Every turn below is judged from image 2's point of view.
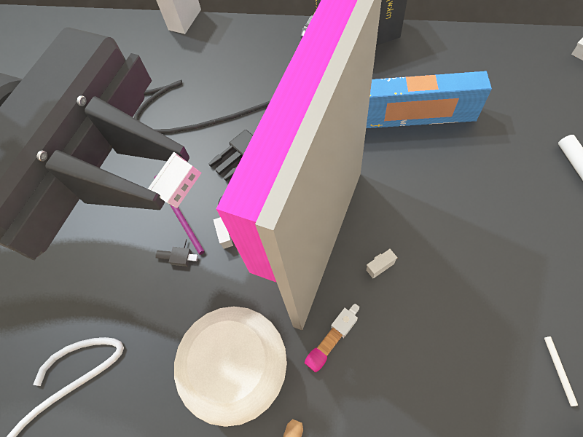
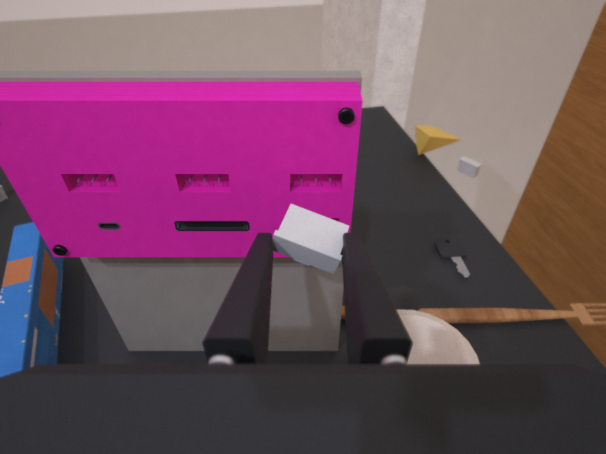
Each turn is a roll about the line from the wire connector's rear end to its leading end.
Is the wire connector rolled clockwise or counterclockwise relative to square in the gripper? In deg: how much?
11.6 degrees clockwise
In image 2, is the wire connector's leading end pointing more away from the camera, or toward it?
away
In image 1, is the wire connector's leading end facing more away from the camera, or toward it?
toward
